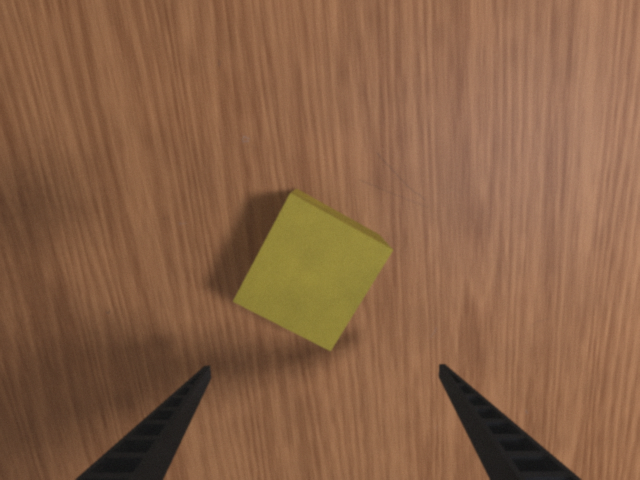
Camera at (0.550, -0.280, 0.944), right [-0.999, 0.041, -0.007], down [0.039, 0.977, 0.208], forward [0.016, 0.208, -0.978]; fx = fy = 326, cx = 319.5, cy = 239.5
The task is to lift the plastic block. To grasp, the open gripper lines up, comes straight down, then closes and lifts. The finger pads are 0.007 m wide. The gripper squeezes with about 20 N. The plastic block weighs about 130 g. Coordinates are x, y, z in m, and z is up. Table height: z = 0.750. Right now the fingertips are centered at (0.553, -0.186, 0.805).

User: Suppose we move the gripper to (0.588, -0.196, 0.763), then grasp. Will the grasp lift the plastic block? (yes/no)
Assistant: no

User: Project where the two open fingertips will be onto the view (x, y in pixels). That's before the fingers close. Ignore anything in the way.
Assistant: (174, 316) and (355, 315)

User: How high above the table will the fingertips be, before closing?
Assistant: 0.013 m

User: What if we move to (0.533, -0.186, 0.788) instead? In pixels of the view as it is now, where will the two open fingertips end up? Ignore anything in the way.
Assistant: (260, 350) and (466, 349)

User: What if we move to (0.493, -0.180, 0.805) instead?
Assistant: (336, 380) and (564, 379)

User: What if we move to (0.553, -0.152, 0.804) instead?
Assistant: (218, 431) and (435, 430)
